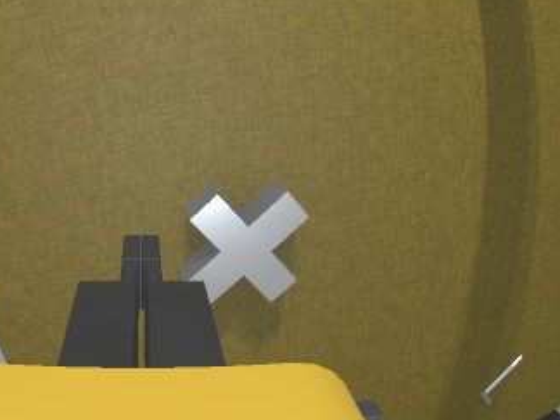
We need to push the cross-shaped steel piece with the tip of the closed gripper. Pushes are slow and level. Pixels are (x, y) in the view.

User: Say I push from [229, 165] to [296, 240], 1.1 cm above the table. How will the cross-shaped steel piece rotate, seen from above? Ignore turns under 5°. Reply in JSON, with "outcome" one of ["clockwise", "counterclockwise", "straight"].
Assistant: {"outcome": "clockwise"}
